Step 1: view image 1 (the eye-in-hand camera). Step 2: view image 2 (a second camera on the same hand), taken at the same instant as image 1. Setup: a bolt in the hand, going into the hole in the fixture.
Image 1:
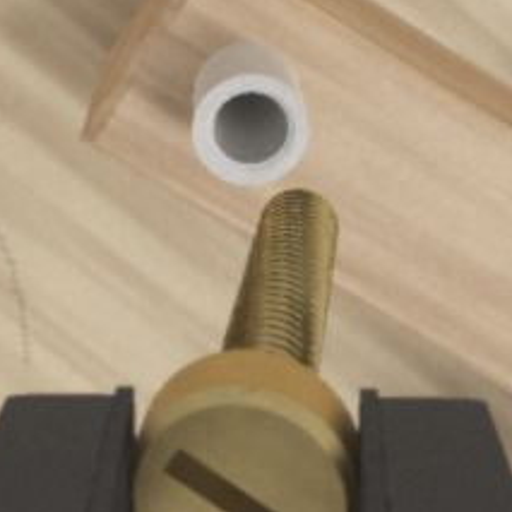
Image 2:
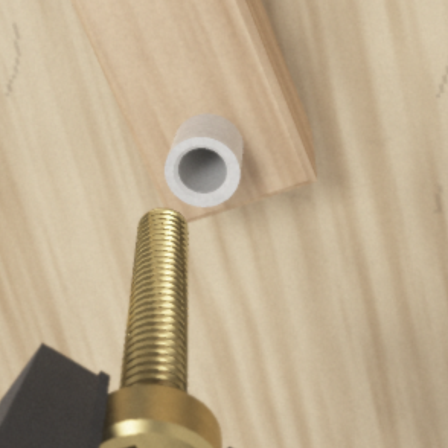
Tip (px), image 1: [299, 224]
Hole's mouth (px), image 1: [250, 130]
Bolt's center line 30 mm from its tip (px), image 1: [246, 469]
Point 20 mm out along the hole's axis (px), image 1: [259, 230]
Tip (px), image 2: [163, 228]
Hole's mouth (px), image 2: [202, 172]
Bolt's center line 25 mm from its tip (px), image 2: [152, 400]
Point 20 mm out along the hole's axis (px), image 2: [185, 243]
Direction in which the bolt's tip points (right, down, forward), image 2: [0.02, -0.40, 0.92]
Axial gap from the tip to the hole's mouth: 19.6 mm
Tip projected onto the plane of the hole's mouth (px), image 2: [183, 161]
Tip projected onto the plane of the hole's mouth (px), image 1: [283, 127]
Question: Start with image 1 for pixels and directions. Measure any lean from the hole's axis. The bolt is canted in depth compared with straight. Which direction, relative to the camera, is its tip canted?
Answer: Away from the camera
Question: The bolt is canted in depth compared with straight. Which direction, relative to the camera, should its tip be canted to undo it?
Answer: Toward the camera
